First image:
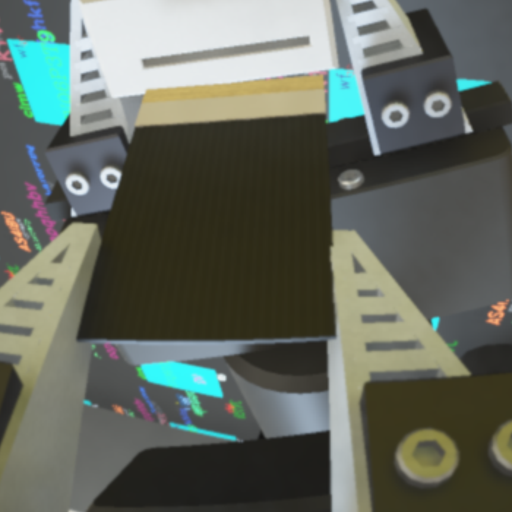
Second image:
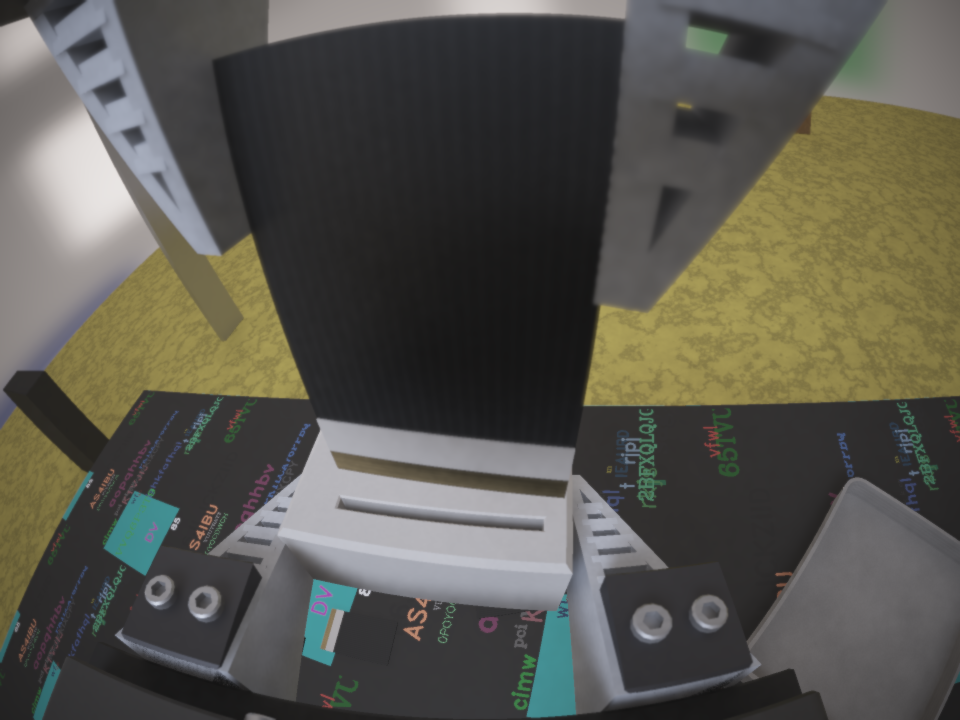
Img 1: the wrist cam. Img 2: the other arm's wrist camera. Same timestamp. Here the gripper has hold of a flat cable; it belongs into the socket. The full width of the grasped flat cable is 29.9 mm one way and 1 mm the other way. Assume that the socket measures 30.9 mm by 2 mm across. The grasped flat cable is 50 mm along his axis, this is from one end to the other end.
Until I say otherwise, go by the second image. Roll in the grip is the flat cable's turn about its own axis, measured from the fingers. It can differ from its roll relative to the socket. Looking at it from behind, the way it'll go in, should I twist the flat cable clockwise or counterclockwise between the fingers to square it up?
clockwise

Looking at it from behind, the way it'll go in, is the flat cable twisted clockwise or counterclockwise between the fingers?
counterclockwise

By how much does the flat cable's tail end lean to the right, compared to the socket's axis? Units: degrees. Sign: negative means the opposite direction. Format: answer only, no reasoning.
-1

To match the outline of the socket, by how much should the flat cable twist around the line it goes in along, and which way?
Anticlockwise, 3°.

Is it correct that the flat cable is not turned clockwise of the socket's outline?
No

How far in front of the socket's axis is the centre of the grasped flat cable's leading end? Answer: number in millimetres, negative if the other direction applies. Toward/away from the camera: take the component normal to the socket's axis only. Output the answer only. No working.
1.0

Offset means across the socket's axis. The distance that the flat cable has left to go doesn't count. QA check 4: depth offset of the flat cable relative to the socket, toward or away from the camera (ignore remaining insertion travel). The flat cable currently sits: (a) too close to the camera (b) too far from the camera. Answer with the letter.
a
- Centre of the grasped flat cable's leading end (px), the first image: [233, 84]
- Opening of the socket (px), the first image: [224, 52]
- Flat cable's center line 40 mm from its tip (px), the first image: [209, 275]
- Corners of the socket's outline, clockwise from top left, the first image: [141, 59], [309, 36], [311, 45], [143, 68]
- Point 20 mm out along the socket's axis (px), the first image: [215, 121]
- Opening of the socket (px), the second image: [437, 515]
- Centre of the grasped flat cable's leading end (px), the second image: [446, 482]
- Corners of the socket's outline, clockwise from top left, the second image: [340, 496], [544, 518], [543, 530], [336, 507]
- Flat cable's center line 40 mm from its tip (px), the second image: [402, 155]
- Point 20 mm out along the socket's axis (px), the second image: [421, 427]
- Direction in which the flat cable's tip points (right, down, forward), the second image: [0.03, 0.75, 0.66]
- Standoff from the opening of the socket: 9.9 mm
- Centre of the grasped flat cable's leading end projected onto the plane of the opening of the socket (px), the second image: [451, 519]
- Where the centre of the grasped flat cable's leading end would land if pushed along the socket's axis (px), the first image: [236, 52]

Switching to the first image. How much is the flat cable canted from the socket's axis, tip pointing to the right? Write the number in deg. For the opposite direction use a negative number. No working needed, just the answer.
1
